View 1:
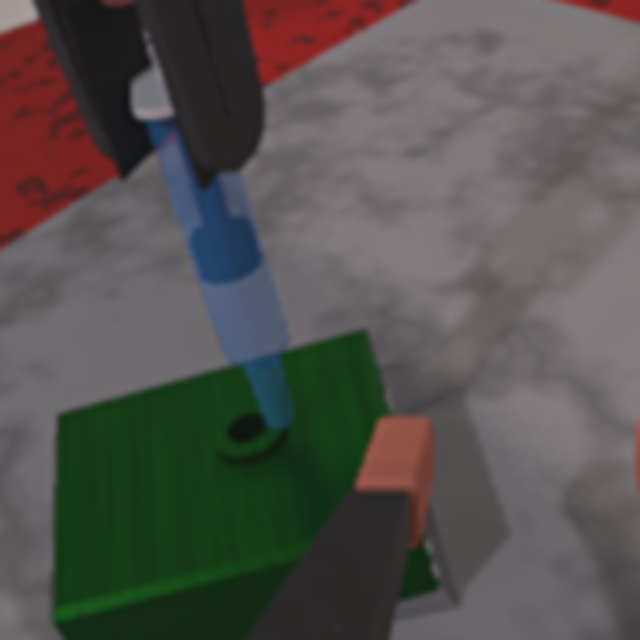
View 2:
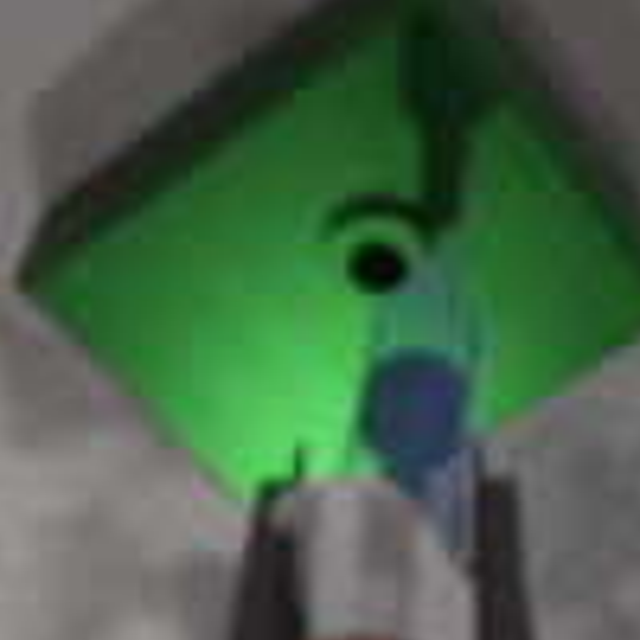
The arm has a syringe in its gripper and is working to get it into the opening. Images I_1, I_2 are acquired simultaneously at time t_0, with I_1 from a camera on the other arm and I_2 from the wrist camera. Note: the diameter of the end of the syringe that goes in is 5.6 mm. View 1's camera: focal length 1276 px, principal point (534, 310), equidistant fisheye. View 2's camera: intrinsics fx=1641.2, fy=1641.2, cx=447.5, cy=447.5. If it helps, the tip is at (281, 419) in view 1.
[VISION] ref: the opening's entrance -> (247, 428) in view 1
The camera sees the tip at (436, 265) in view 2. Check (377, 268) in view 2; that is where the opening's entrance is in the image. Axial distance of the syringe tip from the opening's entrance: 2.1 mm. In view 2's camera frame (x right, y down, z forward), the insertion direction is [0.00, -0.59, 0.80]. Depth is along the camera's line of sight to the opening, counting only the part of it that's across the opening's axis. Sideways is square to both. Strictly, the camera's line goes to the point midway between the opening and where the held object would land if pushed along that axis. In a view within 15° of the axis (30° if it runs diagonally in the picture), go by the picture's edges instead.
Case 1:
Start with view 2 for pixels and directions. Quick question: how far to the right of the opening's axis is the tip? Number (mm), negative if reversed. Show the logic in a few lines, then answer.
Tip at (436, 265), opening at (377, 268)
Gap along the axis ≈ 2.1 mm
Pushed straight in, it lands at (436, 255)
Its miss has a component of 58.4 px to the right
Scale that way ≈ 9.16 px/mm
Offset = 58.4 / 9.16 = 6.4 mm
=> 6.4

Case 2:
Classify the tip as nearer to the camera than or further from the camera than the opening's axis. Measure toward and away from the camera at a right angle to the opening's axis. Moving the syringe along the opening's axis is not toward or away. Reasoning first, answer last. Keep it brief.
View 2: tip at (436, 265), opening at (377, 268)
View 1: tip at (281, 419), opening at (247, 428)
Let g be the gap along the axis, d the offset away from view 2's camera, and s the offset to the right in view 2
s ≈ 6.4 mm
In view 2 it looks -0.8 mm out along the axis: 0.5 g + 0.86 d - 0.03 s = -0.8
In view 1 it looks -0.7 mm out along the axis: 0.75 g - 0.43 d - 0.49 s = -0.7
Solving: g = 2.1 mm, d = -1.9 mm
=> Nearer

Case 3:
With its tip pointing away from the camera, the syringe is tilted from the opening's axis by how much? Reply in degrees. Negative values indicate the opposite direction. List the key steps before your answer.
If it were straight, the syringe would be seen about 30° from end-on
It's seen about 25° from end-on
Its rear end leans 30 - 25 = 5° nearer to the camera, so its tip points further from the camera
=> 5
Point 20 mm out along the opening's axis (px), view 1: (211, 336)
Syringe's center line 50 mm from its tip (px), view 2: (397, 520)
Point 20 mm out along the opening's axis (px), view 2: (370, 369)
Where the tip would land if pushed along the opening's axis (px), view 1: (284, 428)

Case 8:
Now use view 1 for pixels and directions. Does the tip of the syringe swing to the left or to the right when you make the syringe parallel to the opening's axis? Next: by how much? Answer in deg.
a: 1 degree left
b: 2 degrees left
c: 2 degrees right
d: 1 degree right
c

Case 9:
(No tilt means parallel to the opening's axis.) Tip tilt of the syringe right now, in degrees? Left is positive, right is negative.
+2°
